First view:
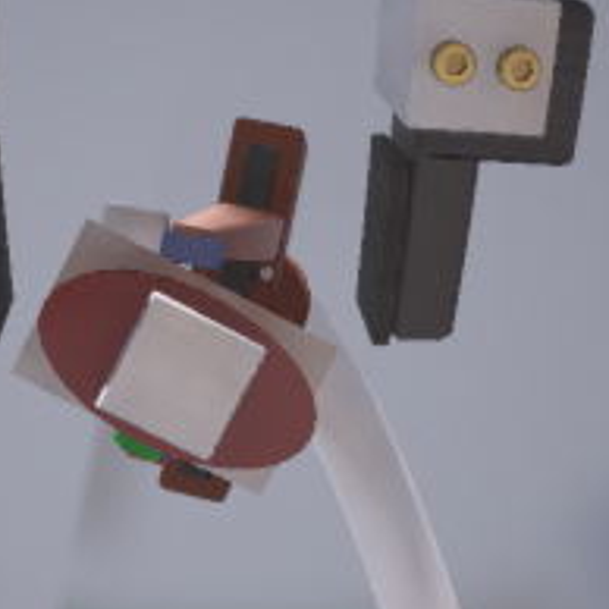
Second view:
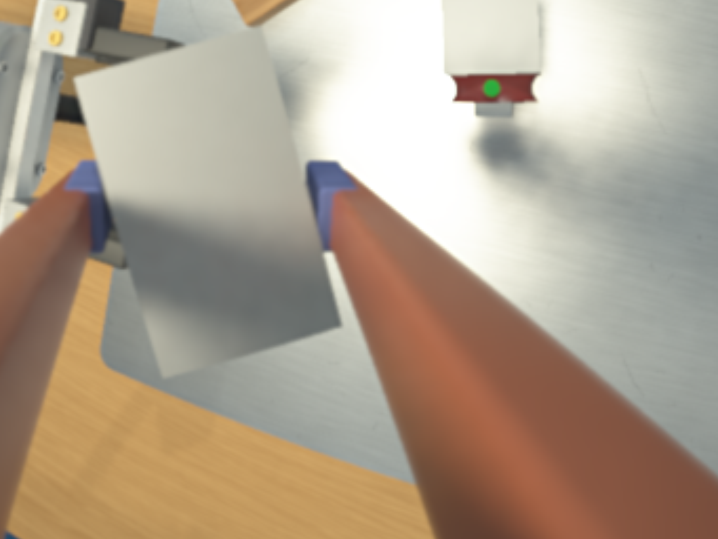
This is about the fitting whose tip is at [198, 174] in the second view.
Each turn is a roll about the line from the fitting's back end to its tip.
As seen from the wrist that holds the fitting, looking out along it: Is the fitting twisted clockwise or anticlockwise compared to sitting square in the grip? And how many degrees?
16 deg anticlockwise
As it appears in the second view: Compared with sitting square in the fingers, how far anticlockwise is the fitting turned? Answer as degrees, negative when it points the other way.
16
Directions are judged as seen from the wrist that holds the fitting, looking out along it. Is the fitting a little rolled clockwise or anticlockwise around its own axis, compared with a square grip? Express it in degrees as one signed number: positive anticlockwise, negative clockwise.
16
